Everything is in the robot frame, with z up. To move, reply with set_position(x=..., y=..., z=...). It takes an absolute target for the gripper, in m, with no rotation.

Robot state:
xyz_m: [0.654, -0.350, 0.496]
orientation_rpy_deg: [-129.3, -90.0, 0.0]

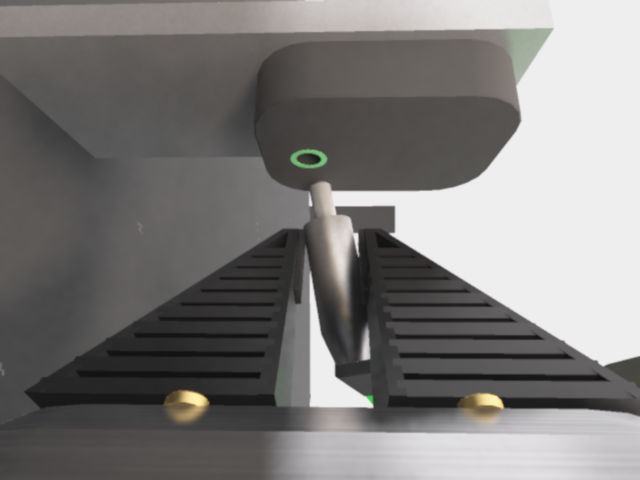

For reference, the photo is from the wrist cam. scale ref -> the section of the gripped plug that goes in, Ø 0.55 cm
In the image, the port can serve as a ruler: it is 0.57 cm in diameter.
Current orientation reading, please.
[-129.3, -90.0, 0.0]
